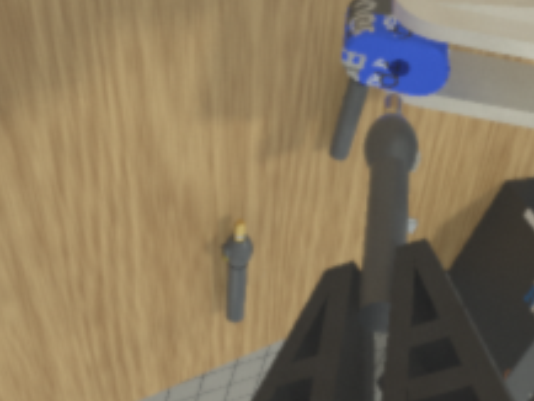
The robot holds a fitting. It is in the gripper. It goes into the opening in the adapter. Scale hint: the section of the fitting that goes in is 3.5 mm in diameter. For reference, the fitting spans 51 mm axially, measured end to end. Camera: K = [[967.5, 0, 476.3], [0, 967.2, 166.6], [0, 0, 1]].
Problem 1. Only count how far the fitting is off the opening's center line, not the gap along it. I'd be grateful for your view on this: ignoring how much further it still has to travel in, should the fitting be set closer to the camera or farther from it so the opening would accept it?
farther
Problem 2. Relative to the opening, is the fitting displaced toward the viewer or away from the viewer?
Toward the viewer
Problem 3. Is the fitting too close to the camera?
Yes.
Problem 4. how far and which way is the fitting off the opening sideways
0.9 mm left
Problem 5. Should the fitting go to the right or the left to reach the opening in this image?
The right
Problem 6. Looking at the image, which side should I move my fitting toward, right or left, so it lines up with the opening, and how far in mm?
Right, 0.9 mm
